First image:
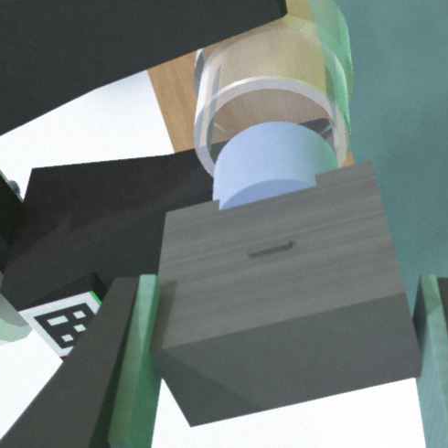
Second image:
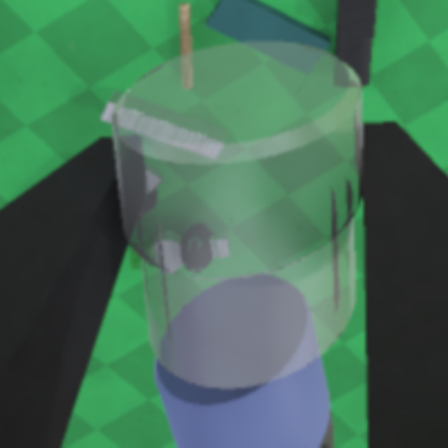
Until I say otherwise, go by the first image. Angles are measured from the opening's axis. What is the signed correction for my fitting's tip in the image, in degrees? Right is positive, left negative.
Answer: 3°

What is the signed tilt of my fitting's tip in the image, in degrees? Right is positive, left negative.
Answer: -3°

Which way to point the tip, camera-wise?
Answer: Toward the camera.

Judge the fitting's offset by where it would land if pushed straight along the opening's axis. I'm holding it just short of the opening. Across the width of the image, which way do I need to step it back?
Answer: To the left.

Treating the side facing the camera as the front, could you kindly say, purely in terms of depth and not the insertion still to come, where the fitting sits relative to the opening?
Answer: Behind it

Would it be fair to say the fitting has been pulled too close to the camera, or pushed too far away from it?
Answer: pushed
